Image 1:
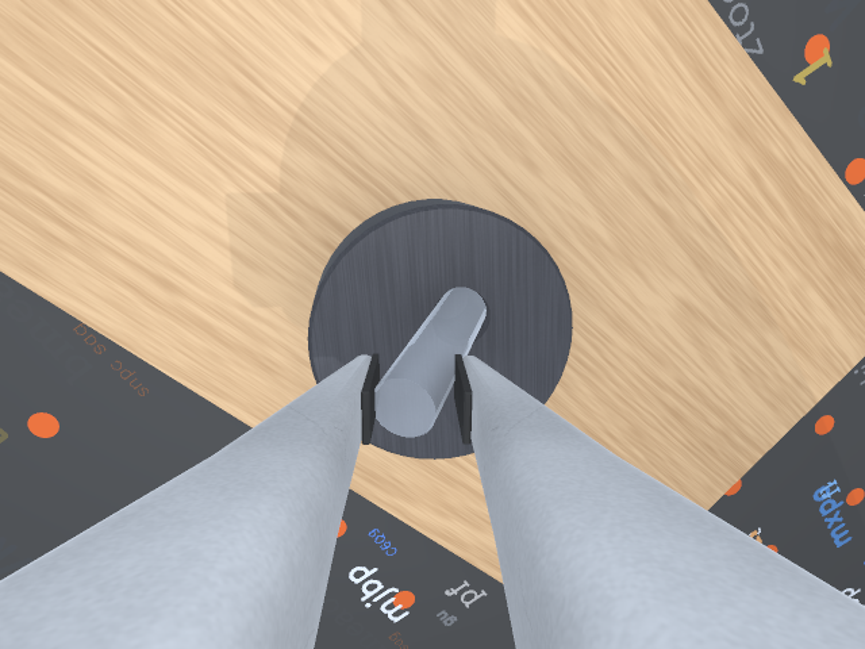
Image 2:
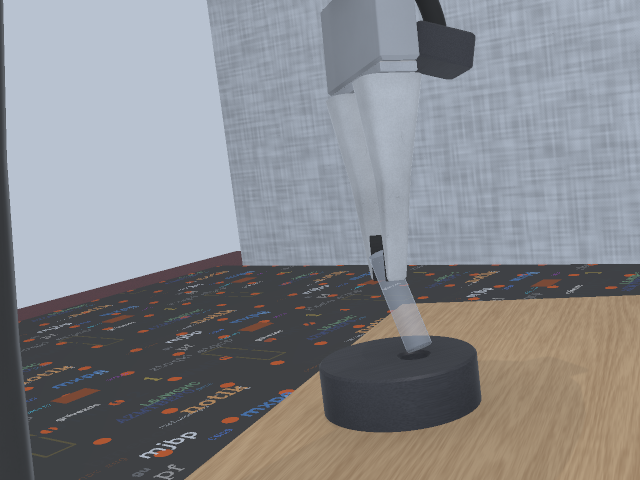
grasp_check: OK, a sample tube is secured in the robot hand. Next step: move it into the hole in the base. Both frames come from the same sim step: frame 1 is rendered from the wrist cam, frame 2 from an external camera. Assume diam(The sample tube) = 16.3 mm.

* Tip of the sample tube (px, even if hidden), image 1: (463, 308)
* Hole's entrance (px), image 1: (461, 317)
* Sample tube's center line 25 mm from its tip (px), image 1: (445, 338)
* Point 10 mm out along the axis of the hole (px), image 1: (467, 326)
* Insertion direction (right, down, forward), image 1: [-0.15, -0.29, 0.94]
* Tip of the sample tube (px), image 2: (419, 348)
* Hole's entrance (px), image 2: (413, 354)
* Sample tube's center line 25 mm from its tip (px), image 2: (404, 310)
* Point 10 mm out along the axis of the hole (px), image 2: (412, 338)
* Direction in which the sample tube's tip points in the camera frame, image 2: [0.36, 0.90, -0.24]
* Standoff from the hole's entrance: 3 mm
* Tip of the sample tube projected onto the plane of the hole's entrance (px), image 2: (420, 353)
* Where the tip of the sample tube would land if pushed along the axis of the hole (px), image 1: (461, 305)

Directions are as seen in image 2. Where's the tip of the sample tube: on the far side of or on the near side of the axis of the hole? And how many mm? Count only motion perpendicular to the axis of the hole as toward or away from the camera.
2 mm to the far side

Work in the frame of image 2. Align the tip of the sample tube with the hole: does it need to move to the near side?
Yes

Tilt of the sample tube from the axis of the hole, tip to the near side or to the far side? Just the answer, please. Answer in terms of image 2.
Near side

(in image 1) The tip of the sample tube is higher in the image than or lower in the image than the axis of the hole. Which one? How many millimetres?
4 mm higher
